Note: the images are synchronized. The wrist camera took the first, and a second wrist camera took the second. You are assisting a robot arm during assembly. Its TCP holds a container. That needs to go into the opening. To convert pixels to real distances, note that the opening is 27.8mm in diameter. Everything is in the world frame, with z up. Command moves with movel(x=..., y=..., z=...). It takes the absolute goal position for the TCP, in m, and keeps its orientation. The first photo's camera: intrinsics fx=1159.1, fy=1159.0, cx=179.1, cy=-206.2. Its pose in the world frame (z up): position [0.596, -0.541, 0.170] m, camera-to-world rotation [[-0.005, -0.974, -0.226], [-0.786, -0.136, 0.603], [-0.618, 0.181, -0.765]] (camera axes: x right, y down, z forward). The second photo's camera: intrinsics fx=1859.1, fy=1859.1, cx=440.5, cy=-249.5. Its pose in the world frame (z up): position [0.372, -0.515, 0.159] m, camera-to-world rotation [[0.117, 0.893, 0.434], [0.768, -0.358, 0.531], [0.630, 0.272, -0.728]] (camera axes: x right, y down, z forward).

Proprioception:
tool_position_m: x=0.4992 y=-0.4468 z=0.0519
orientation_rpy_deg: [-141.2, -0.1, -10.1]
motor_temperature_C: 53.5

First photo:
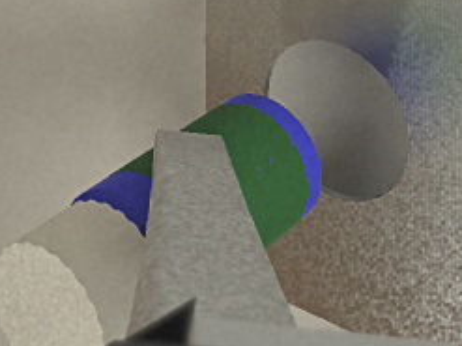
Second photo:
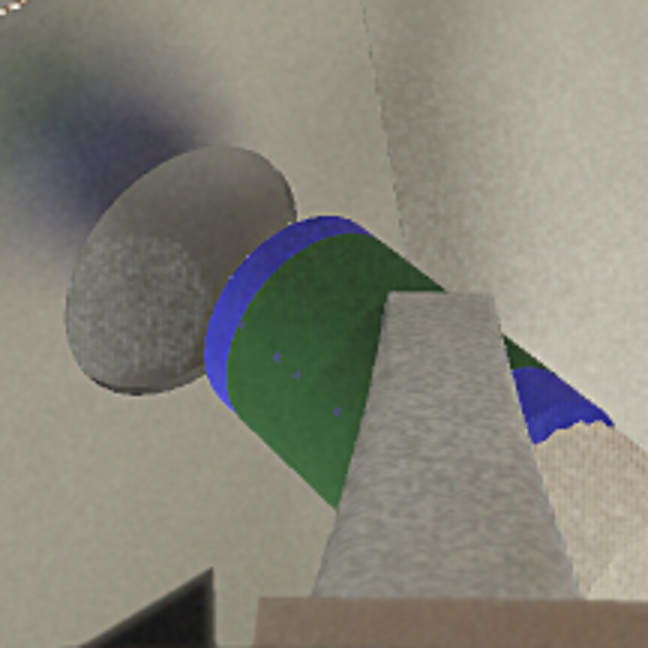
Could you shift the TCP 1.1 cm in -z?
movel(x=0.4992, y=-0.4468, z=0.0409)
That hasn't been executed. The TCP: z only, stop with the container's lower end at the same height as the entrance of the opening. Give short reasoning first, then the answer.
Now at x=0.4992 y=-0.4468 z=0.0519
Move by x=0.0000 y=0.0000 z=-0.0127
x: 0.4992 + 0.0000 = 0.4992
y: -0.4468 + 0.0000 = -0.4468
z: 0.0519 - 0.0127 = 0.0392
So: movel(x=0.4992, y=-0.4468, z=0.0392)
